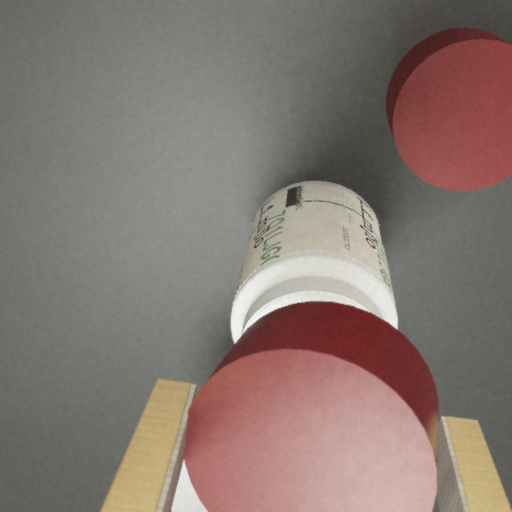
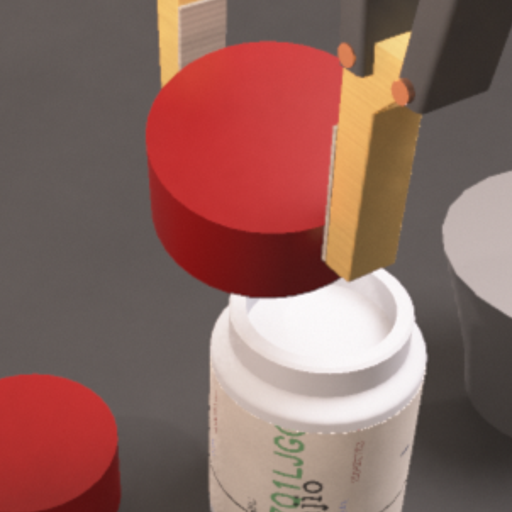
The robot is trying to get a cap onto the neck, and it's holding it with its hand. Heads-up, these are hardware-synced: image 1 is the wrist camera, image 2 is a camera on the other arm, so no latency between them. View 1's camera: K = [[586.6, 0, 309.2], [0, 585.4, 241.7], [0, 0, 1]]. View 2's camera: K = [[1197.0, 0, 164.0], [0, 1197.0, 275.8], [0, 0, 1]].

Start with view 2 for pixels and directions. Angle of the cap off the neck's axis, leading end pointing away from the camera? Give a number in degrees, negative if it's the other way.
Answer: 16
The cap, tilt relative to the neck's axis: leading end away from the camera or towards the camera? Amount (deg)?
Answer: away, 16 deg
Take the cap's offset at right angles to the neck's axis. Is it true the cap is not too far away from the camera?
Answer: Yes
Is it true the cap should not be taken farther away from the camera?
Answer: No
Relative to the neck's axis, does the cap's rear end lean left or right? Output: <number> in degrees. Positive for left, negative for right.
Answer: -1
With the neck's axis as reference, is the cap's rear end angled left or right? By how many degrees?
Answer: right, 1 deg
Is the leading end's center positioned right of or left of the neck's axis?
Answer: left
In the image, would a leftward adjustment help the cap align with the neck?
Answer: No
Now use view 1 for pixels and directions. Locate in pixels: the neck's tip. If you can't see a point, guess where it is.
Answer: [313, 354]
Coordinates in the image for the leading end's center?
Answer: [327, 401]
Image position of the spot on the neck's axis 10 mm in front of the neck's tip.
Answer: [313, 375]
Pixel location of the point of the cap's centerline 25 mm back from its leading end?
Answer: [304, 465]
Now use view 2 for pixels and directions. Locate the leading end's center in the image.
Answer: [266, 202]
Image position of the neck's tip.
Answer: [321, 305]
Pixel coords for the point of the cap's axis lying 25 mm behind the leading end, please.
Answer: [269, 133]
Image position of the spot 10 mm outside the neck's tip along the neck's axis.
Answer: [323, 276]
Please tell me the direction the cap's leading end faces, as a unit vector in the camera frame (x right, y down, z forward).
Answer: [0.04, 0.55, 0.83]
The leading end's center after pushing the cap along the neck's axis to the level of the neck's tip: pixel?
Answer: [260, 329]
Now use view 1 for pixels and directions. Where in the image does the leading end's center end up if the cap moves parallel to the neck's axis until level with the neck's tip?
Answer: [326, 308]
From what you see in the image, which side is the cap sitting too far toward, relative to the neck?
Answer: The right
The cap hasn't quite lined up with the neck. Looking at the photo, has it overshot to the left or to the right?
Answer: It has overshot to the right.
